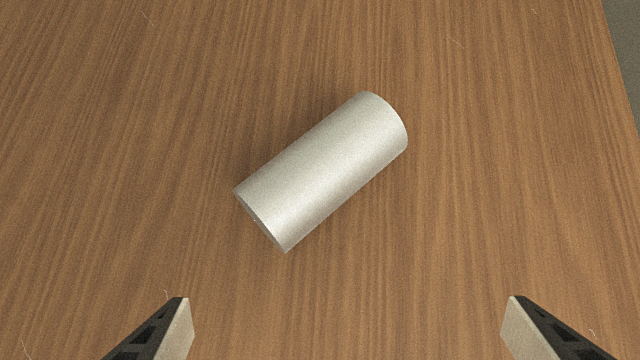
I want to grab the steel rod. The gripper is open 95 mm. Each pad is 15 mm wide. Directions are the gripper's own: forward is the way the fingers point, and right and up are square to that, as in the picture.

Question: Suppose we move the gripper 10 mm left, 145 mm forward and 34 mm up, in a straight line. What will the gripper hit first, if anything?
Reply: The steel rod
